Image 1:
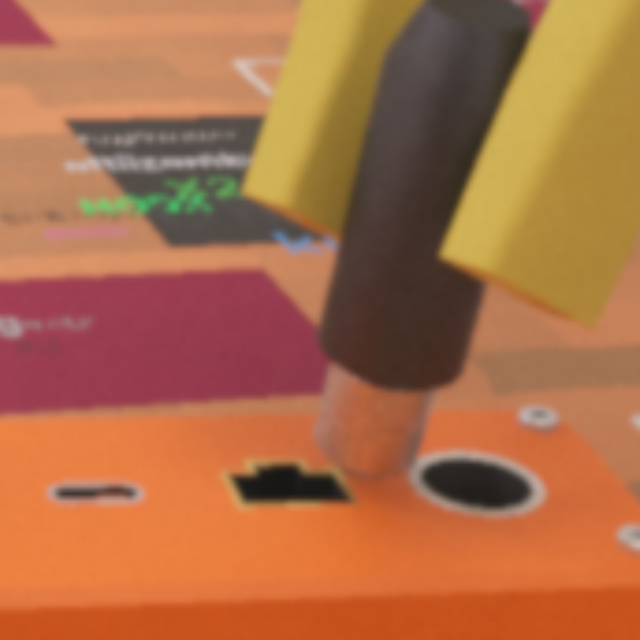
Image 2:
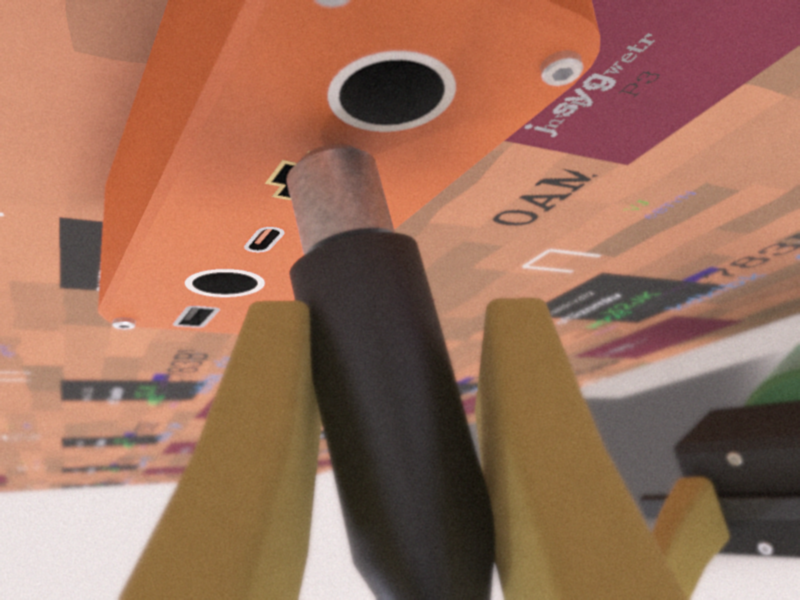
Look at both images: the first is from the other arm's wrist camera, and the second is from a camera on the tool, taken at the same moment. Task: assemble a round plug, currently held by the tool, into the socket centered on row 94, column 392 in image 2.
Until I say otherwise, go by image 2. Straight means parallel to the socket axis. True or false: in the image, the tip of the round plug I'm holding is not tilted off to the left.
False
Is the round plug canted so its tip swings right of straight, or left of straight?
Left
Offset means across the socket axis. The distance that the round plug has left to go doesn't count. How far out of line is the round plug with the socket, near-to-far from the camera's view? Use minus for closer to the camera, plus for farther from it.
+9.6 mm
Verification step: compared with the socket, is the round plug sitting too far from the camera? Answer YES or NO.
YES
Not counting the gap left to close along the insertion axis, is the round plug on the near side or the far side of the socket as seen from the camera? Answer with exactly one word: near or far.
far
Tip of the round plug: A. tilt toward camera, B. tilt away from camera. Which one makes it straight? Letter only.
B
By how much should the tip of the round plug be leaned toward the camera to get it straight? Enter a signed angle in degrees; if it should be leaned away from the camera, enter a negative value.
-1.5°
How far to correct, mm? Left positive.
-8.2 mm
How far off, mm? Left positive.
8.2 mm
